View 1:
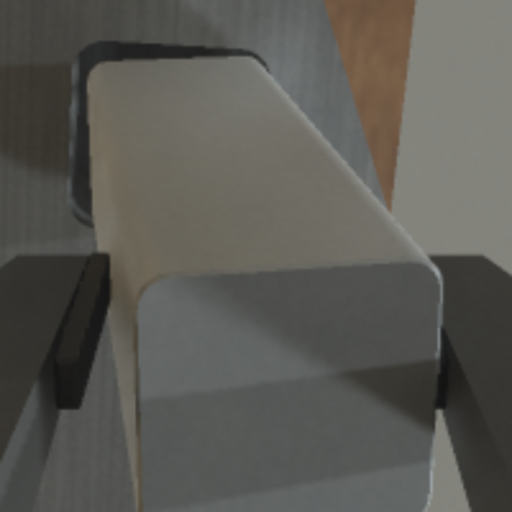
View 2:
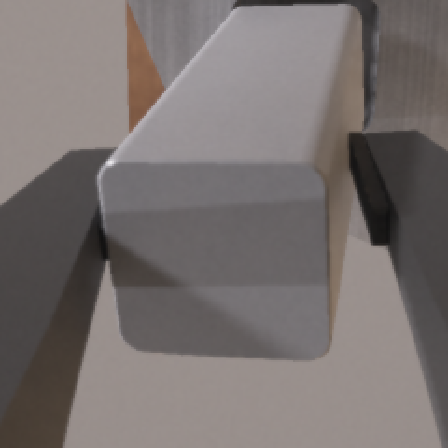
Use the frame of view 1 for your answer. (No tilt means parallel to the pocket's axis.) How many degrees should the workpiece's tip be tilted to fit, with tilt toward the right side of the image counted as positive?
5°

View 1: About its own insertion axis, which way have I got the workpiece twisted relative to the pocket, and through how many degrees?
Counterclockwise, through 4 degrees.

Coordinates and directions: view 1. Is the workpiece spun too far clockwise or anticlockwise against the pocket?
anticlockwise

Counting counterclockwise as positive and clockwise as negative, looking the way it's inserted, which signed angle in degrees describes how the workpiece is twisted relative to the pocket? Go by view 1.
4°

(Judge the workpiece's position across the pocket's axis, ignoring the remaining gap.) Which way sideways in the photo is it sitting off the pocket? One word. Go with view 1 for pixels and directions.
right

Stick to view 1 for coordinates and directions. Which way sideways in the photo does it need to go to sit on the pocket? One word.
left

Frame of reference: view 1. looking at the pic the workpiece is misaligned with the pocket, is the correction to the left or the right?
to the left
